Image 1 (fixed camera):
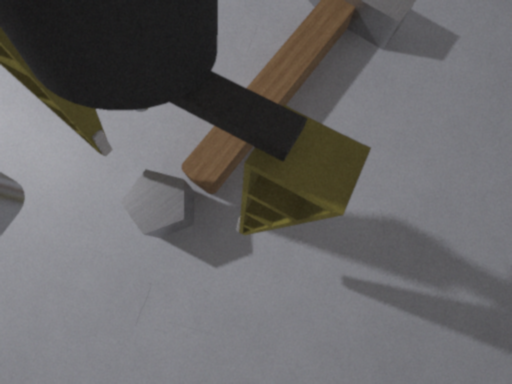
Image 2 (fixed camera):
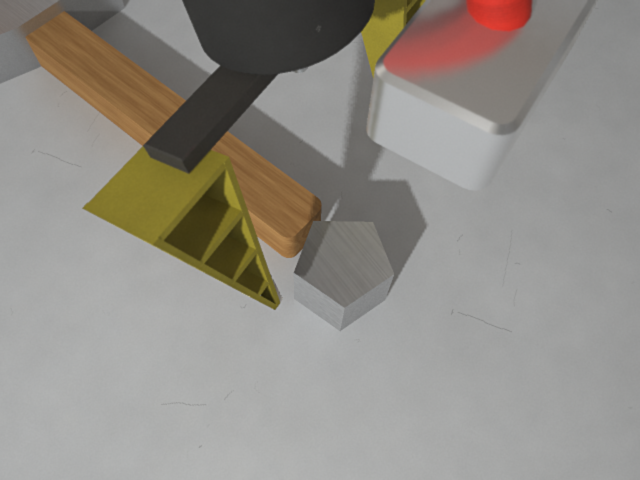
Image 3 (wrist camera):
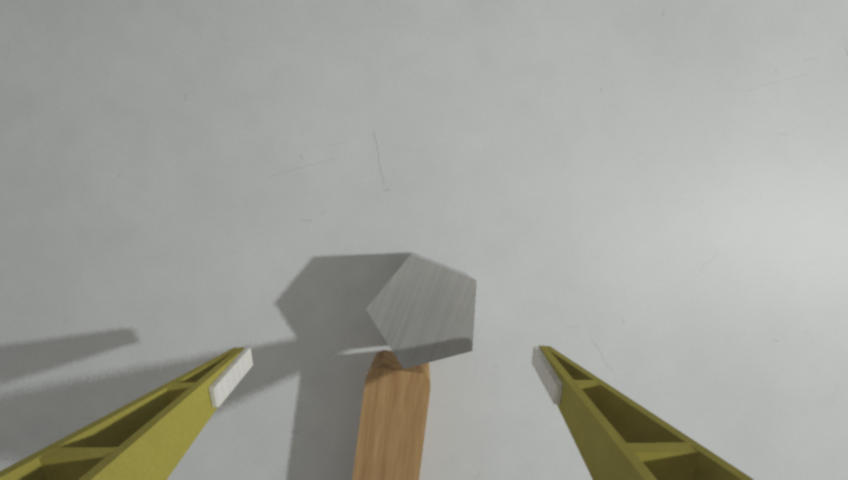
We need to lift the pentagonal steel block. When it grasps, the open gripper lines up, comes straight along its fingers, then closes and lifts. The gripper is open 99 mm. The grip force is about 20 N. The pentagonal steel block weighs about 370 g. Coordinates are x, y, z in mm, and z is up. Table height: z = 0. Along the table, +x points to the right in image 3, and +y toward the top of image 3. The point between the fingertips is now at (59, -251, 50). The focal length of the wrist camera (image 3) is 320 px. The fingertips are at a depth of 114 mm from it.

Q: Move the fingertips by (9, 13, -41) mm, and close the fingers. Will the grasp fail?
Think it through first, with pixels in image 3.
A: Open fingertips: (316, 299) and (520, 298)
Their height above the table: 8 mm
Way in: clear.
The fingers overlap it by 27 mm from their tips.
Width at the pads: 43 mm
Once gripped, the pads press on it head-on.
Weight: about 370 g
Center of mass: (425, 304)
The pads can hold that.
Answer: No.
